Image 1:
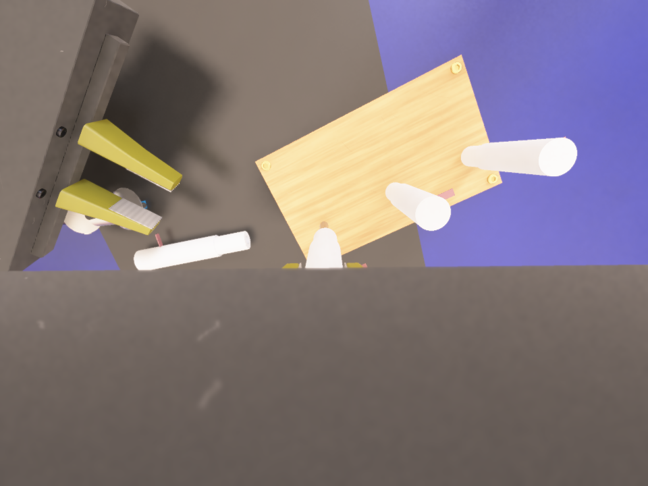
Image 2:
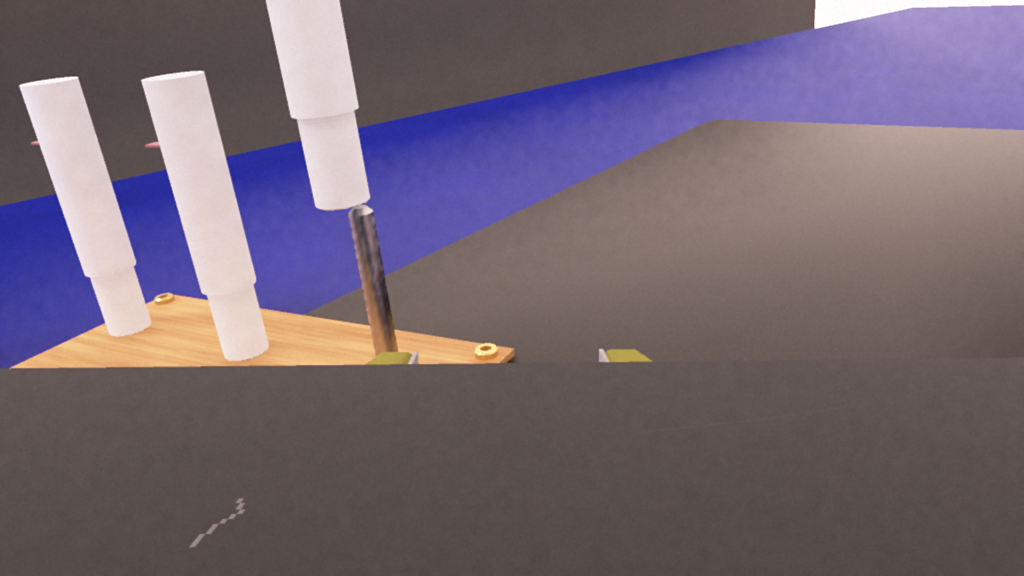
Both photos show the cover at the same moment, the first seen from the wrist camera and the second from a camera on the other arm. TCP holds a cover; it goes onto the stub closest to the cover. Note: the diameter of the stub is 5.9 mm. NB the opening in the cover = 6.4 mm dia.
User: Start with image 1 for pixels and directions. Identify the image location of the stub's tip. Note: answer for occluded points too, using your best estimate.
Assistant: (322, 244)
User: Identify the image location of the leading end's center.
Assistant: (325, 239)
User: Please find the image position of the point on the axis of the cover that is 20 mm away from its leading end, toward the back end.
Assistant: (324, 250)
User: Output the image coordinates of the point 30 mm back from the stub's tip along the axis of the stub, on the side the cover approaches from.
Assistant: (321, 262)
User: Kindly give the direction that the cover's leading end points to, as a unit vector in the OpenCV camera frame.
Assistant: [0.01, -0.28, 0.96]
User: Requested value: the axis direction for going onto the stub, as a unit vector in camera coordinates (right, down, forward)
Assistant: [0.02, -0.28, 0.96]
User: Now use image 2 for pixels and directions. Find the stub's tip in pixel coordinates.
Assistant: (359, 206)
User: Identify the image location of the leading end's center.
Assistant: (343, 202)
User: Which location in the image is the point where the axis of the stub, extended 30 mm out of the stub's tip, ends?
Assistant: (335, 77)
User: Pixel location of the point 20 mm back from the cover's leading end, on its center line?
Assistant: (326, 117)
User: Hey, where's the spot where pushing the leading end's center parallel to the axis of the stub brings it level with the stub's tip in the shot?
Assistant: (344, 209)
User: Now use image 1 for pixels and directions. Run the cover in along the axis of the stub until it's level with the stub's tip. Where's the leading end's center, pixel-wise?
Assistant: (325, 238)
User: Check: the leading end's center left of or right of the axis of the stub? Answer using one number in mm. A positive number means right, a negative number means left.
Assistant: +1.2
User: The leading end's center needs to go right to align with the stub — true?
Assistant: No
